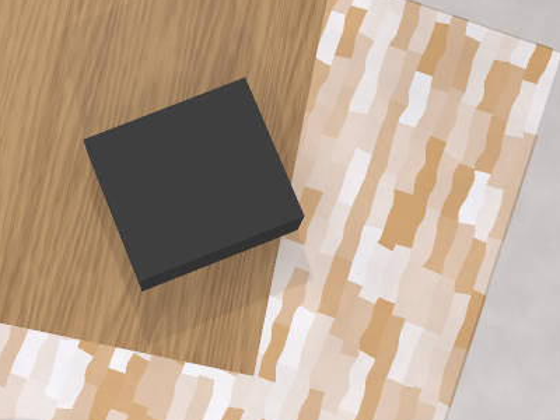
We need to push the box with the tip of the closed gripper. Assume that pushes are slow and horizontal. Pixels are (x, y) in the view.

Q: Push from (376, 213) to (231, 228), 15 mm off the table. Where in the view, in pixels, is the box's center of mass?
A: (192, 185)

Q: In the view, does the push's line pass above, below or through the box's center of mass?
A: Below it

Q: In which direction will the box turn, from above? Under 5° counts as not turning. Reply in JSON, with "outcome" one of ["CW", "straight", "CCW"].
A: {"outcome": "CW"}
